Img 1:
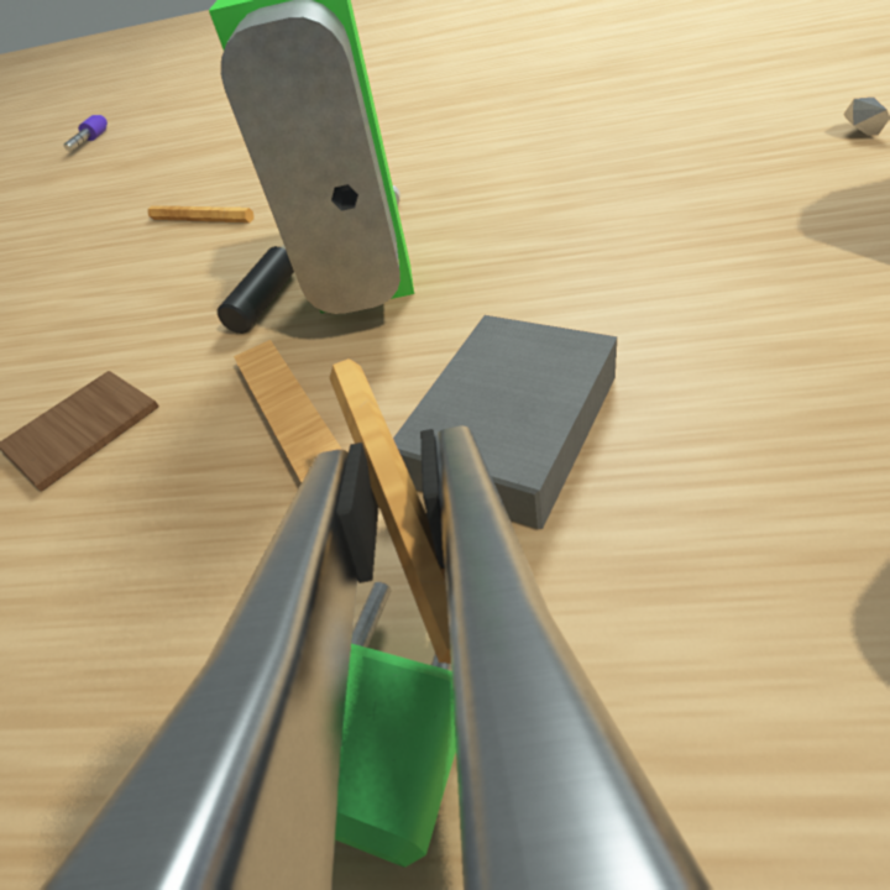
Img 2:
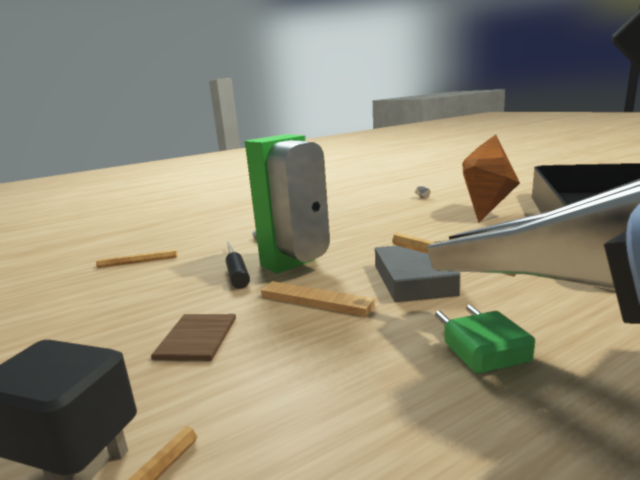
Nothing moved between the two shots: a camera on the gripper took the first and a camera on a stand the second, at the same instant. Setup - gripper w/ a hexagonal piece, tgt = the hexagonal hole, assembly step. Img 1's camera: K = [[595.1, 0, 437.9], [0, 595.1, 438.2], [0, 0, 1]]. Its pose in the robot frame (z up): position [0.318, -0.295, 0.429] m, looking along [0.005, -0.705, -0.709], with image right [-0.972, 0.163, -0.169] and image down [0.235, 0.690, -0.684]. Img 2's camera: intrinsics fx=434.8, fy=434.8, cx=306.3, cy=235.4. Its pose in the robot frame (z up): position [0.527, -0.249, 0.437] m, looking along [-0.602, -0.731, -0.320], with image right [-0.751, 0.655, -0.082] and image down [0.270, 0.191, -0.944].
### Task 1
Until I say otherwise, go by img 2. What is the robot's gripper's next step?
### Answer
Swing the hexagonal piece's back end 16 degrees toward the viewer, pivoting on its tip. Move the hexagonal piece 6.8 mm toward the top of the picture and 1.7 mm toward the viewer. Then guide it straight in.
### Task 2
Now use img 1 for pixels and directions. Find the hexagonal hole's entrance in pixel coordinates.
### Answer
(344, 197)
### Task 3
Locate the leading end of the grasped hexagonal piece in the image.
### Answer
(345, 372)
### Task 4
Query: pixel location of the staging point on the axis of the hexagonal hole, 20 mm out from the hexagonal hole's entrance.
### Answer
(344, 228)
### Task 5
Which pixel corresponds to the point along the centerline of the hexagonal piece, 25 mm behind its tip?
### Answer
(378, 453)
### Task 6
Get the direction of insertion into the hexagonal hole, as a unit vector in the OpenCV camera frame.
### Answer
[-0.10, -0.70, 0.70]
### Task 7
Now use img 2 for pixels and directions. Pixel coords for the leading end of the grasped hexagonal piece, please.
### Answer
(394, 238)
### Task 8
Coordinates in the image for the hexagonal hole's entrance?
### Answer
(316, 206)
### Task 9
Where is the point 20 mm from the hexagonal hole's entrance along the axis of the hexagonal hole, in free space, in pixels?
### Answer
(334, 211)
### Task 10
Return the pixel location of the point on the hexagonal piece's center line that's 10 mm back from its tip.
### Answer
(410, 242)
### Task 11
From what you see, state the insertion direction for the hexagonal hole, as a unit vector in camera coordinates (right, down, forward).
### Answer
[-0.61, -0.21, 0.77]
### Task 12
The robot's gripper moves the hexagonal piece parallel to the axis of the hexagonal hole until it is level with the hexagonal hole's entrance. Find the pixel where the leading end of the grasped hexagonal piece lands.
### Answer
(315, 216)
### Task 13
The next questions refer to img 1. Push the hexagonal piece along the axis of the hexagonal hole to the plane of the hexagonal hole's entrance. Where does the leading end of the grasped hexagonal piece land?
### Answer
(347, 220)
